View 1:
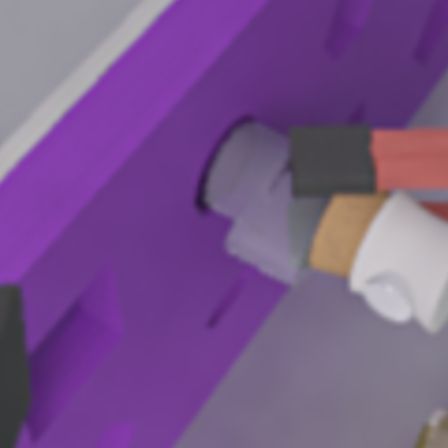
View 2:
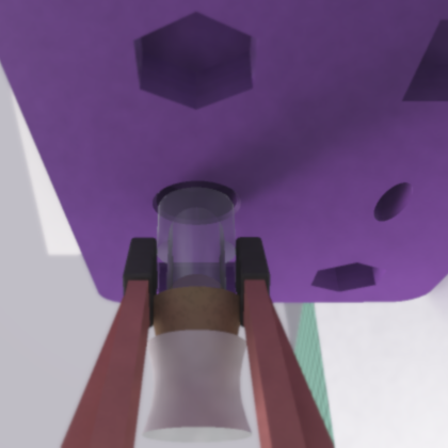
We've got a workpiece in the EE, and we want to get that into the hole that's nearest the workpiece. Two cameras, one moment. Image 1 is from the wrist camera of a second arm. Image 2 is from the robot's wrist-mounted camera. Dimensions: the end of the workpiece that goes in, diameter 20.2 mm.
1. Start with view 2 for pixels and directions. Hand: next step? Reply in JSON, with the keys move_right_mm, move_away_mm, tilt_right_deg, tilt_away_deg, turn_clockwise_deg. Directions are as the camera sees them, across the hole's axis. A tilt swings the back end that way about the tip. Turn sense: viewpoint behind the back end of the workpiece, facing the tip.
{"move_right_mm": 0.2, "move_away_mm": 0.7, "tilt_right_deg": 0, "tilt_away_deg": 0, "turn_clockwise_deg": 0}
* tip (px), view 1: (232, 164)
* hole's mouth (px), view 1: (226, 165)
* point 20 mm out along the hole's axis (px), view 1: (306, 206)
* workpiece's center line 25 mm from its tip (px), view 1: (332, 216)
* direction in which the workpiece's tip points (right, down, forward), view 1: [-0.85, -0.40, 0.34]
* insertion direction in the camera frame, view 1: [-0.85, -0.40, 0.34]
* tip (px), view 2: (196, 205)
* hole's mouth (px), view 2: (196, 204)
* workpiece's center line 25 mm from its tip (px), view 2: (196, 297)
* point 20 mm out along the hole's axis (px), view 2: (197, 275)
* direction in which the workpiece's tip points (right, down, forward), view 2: [0.00, -0.81, 0.59]
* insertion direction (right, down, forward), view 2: [0.00, -0.81, 0.59]
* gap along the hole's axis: 0.9 mm
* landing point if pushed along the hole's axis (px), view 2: (196, 202)
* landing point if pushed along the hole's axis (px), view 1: (228, 162)
